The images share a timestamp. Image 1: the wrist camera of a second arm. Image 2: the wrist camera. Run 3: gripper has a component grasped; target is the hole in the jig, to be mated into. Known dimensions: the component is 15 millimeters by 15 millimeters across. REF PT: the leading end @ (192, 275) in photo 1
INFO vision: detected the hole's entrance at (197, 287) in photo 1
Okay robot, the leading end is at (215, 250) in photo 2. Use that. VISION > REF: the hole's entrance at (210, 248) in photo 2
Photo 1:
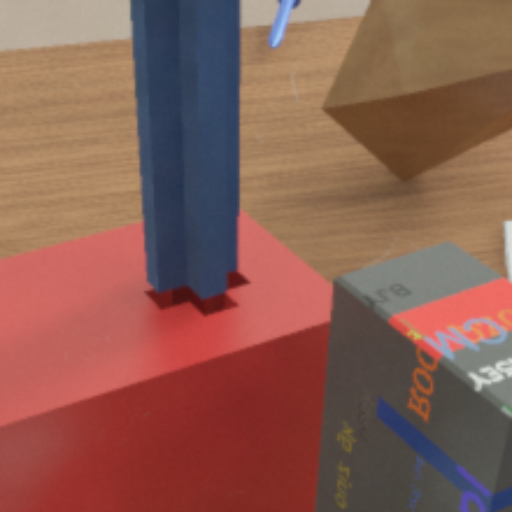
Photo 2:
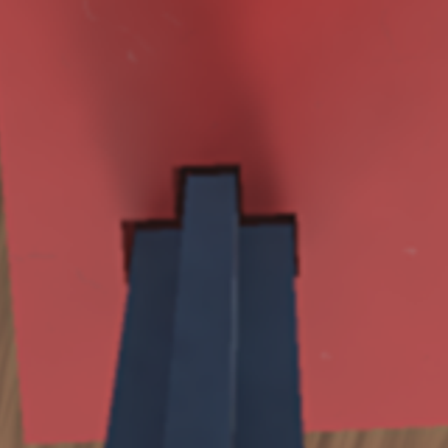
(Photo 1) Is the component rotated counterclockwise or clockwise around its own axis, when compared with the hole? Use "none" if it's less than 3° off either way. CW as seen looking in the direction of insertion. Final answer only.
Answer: none

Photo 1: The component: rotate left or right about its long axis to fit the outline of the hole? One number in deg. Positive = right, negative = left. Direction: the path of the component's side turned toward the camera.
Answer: 0

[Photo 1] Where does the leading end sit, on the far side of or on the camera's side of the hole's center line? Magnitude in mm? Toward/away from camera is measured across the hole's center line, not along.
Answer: 0 mm
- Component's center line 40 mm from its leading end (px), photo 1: (186, 18)
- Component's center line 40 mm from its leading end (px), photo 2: (207, 421)
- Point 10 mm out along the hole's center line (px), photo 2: (208, 285)
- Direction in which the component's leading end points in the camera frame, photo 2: [-0.02, -0.31, 0.95]
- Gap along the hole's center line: 2 mm
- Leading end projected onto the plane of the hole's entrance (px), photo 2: (215, 242)
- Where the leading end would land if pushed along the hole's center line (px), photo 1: (193, 286)
